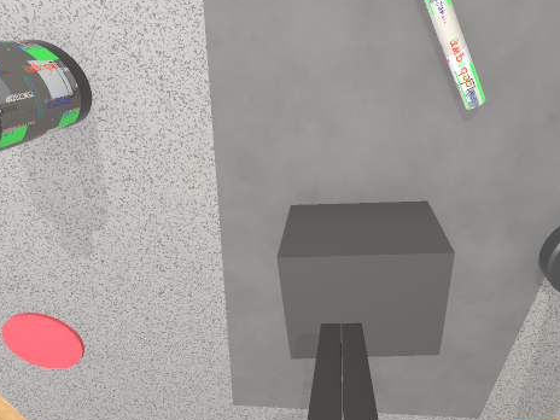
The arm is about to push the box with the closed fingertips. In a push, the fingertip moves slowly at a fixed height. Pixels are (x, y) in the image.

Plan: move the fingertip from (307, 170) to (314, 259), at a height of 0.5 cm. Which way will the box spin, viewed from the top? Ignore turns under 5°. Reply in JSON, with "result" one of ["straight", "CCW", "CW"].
{"result": "CCW"}
